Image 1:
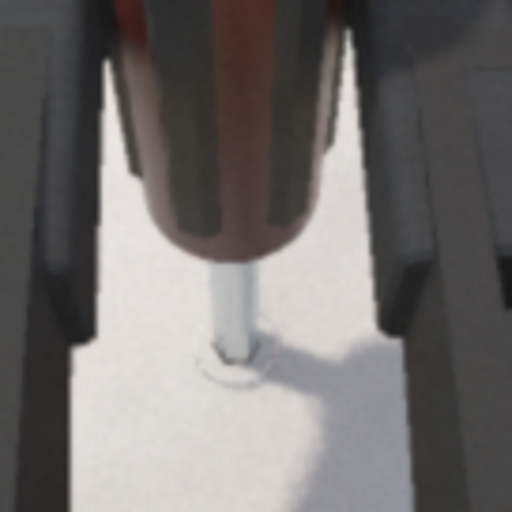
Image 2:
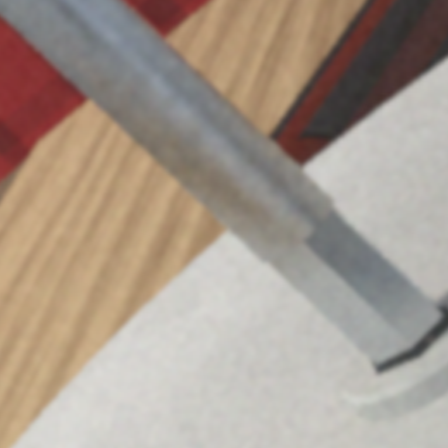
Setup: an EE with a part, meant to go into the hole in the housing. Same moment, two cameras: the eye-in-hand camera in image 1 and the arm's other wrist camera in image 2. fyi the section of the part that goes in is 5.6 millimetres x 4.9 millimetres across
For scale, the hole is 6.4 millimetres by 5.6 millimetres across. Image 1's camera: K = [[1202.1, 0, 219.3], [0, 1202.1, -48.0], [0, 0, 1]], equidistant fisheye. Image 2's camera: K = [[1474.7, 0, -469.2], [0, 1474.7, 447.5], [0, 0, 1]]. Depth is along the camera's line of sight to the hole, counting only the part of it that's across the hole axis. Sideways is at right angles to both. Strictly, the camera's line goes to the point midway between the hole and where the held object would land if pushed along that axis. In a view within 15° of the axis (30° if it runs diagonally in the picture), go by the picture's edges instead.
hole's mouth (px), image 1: [236, 343]
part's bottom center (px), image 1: [236, 343]
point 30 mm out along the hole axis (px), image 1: [236, 265]
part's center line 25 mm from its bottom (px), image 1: [234, 270]
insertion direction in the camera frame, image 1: [0.01, 0.57, 0.82]
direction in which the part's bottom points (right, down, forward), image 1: [0.02, 0.61, 0.79]
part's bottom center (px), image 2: [409, 337]
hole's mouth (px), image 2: [412, 339]
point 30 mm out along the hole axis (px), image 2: [88, 12]
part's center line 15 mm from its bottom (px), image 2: [241, 178]
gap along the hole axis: 0.3 mm
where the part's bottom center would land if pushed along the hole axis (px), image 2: [412, 339]
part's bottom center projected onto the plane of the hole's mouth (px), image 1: [236, 343]
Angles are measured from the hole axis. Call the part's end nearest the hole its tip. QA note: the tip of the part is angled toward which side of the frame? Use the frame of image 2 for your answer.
Right
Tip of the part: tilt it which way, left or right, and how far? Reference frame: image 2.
2° to the left
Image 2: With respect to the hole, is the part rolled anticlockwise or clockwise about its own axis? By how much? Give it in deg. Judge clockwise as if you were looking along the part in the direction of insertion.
0°
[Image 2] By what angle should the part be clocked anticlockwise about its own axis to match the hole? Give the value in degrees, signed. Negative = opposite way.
0
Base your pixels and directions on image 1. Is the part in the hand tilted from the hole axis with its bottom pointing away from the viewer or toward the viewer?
toward
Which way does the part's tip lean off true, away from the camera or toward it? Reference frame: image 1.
Toward
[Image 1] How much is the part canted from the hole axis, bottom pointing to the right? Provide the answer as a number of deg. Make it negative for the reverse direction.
1
